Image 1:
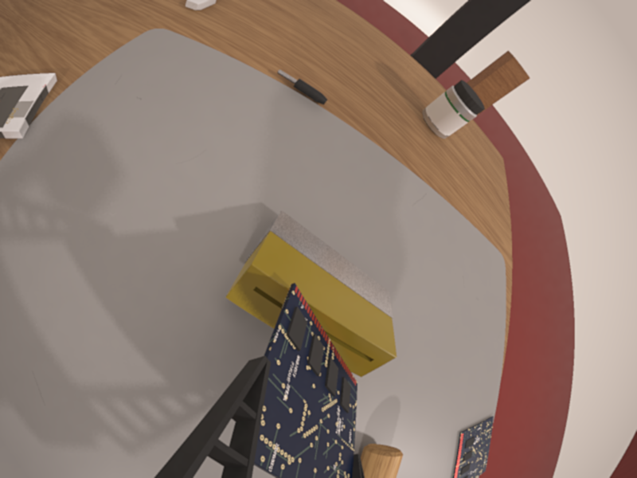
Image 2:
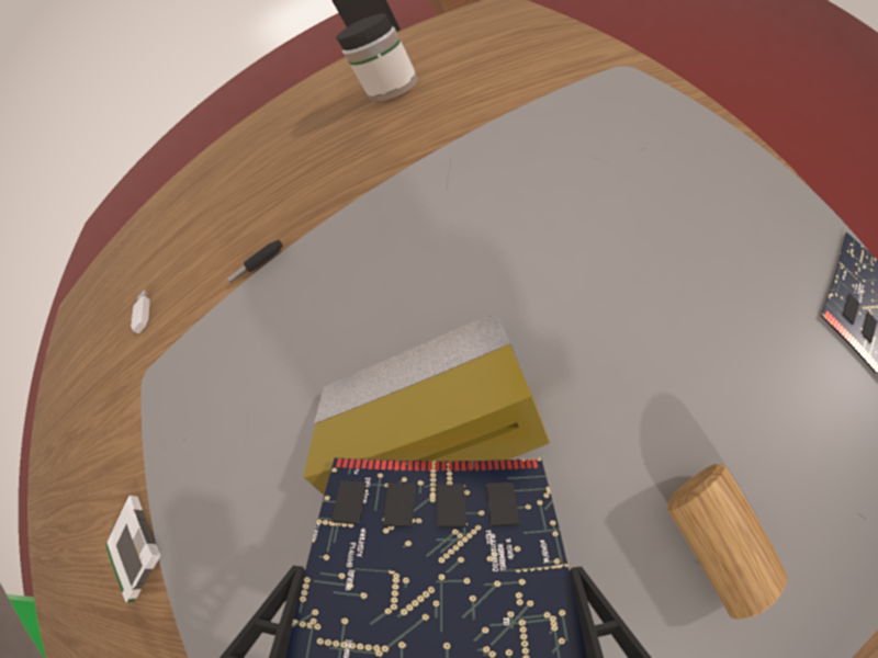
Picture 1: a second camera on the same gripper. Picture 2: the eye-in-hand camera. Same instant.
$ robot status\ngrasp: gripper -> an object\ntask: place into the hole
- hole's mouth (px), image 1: [319, 329]
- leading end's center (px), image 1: [329, 341]
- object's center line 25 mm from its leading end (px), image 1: [322, 388]
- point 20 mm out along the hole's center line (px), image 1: [313, 367]
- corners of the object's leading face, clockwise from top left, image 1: [292, 285], [296, 284], [356, 380], [353, 381]
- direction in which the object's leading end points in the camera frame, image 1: [0.14, -0.42, 0.90]
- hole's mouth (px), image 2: [419, 461]
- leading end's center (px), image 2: [437, 462]
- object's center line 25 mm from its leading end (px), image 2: [437, 531]
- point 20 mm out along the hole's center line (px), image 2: [422, 514]
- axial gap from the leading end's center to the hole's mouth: 2.7 mm
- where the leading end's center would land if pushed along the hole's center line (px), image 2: [437, 455]
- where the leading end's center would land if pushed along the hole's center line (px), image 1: [329, 336]

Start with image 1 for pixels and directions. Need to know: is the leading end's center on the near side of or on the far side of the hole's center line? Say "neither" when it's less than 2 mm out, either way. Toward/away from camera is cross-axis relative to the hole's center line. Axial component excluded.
far side

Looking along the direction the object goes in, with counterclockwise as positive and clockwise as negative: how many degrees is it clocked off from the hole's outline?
-24.8°

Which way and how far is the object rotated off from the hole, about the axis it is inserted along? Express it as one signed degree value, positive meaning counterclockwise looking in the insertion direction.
-24.8°

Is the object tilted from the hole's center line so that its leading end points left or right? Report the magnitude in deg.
1.2° right

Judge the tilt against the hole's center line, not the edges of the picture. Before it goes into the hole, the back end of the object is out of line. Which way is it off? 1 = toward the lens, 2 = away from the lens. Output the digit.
1

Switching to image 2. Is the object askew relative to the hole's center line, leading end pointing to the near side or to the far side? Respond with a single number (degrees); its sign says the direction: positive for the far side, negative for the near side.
+1.4
